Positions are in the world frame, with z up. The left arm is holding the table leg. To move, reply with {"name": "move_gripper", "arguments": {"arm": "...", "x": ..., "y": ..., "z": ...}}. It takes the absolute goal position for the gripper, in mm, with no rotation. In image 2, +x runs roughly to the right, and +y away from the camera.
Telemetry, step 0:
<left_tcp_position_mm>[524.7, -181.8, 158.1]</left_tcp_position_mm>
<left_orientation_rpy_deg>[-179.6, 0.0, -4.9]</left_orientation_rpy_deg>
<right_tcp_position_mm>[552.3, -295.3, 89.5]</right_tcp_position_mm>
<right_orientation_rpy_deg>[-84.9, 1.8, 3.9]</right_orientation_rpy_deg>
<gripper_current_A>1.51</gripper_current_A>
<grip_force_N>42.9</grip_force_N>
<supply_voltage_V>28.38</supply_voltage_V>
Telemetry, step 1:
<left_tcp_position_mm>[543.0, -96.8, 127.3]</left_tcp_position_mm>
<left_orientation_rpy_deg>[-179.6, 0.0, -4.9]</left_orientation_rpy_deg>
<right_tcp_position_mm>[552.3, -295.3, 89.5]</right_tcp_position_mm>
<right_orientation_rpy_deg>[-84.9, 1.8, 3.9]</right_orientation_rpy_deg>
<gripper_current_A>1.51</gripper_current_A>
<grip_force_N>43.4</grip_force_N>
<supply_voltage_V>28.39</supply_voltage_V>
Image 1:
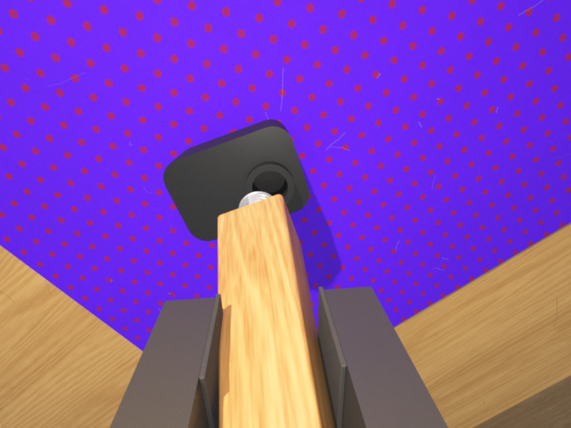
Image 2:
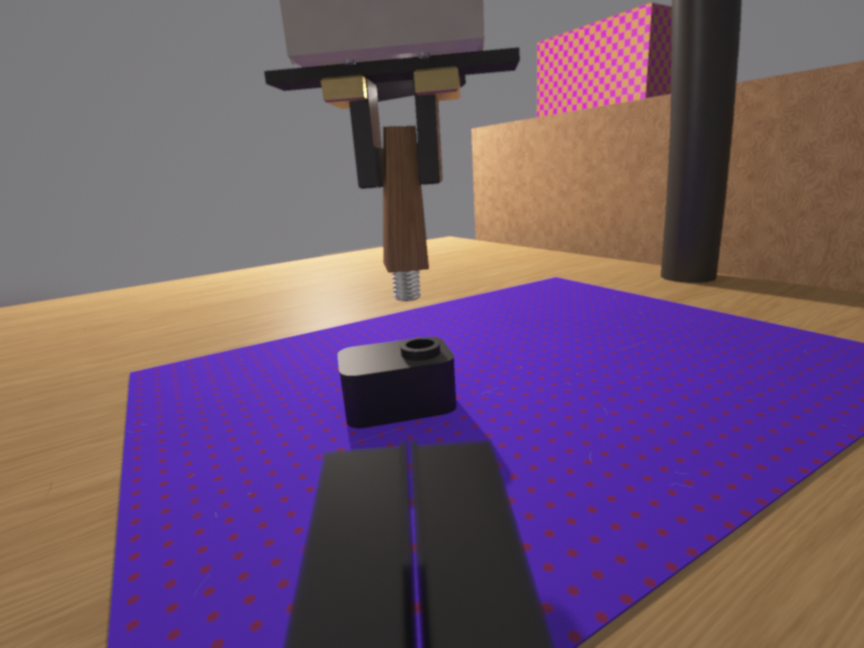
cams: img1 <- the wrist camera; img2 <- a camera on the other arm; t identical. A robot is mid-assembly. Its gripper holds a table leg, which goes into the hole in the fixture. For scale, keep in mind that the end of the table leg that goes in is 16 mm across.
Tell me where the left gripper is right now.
[543.0, -96.8, 127.3]
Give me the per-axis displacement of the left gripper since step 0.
[18.3, 85.0, -30.8]
